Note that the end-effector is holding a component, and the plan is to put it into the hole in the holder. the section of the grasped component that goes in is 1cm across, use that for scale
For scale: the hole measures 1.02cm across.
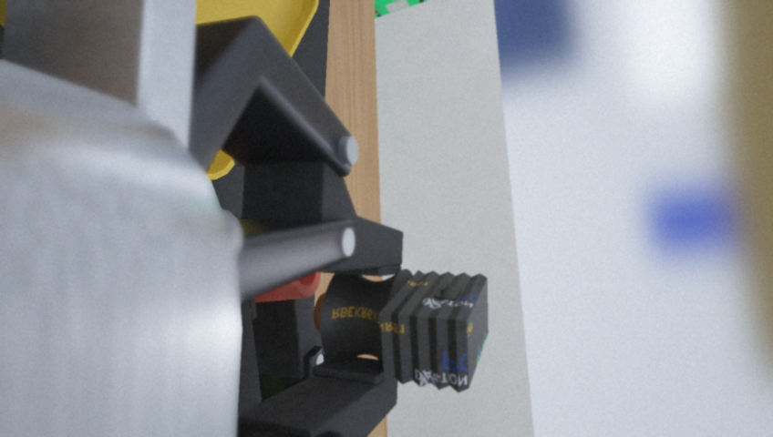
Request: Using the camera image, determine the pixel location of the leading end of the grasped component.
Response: (323, 312)

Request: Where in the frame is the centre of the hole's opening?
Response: (306, 265)

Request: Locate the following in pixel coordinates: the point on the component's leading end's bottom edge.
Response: (322, 332)

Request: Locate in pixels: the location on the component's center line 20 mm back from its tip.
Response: (401, 320)

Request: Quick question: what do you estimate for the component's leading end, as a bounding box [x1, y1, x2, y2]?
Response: [313, 292, 332, 332]

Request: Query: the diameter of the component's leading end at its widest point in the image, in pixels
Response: 40 px

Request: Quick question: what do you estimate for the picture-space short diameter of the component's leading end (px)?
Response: 18 px

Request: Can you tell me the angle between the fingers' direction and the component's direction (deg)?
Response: 90 degrees

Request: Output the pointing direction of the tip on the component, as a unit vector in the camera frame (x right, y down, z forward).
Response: [-0.94, -0.02, 0.35]

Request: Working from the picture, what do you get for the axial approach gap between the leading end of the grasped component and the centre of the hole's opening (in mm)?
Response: 3.4 mm

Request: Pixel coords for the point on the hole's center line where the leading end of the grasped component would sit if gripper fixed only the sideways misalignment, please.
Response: (318, 263)

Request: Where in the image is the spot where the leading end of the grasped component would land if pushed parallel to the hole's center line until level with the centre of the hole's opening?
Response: (310, 313)

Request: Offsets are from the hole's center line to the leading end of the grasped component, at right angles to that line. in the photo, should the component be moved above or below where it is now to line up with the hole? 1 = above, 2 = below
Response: 1

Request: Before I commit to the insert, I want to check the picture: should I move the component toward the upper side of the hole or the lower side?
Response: Move it toward the upper side in the picture.
